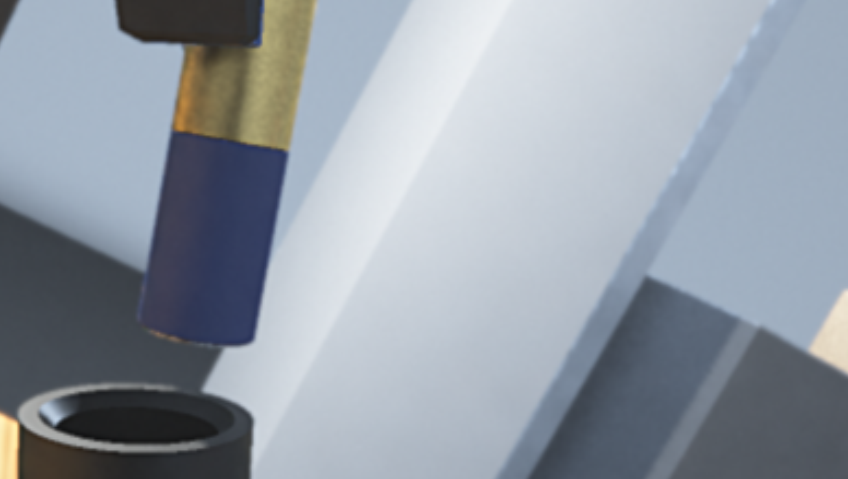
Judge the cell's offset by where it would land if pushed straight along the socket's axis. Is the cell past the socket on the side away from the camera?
Yes
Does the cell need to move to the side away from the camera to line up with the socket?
No
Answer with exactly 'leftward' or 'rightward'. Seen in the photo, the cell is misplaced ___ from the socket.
rightward
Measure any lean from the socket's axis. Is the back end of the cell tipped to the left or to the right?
right
